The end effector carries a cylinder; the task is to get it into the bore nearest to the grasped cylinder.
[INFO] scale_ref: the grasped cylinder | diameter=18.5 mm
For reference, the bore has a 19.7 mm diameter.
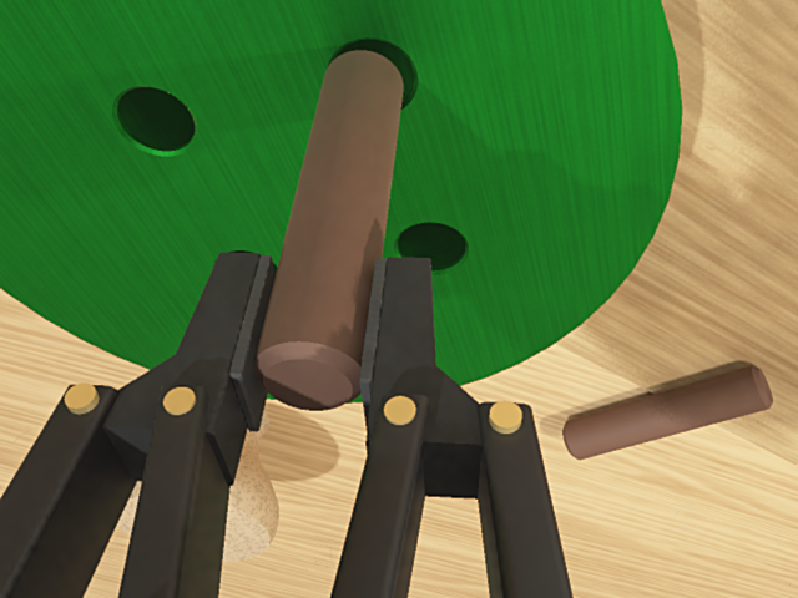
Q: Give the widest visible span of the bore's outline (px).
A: 84 px
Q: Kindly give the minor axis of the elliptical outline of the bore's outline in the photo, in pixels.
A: 71 px
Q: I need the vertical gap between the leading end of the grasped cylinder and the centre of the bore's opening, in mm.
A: 1.1 mm
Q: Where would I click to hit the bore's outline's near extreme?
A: [379, 42]
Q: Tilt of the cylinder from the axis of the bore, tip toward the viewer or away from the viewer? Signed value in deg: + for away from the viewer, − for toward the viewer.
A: 0
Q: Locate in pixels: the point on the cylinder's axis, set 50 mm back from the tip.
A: [336, 229]
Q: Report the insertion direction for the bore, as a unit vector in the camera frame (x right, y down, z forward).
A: [0.08, -0.75, 0.65]
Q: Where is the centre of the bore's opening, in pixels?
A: [372, 79]
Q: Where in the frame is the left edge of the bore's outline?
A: [331, 70]
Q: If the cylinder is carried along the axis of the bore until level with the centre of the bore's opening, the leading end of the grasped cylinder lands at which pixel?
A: [365, 78]
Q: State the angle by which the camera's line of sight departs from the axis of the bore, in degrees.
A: 34 degrees
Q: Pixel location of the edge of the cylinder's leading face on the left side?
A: [333, 74]
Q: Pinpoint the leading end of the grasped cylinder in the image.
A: [364, 81]
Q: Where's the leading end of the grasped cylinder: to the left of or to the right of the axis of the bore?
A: left
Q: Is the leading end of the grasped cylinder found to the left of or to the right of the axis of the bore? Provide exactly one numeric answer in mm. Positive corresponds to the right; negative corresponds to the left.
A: -1.7
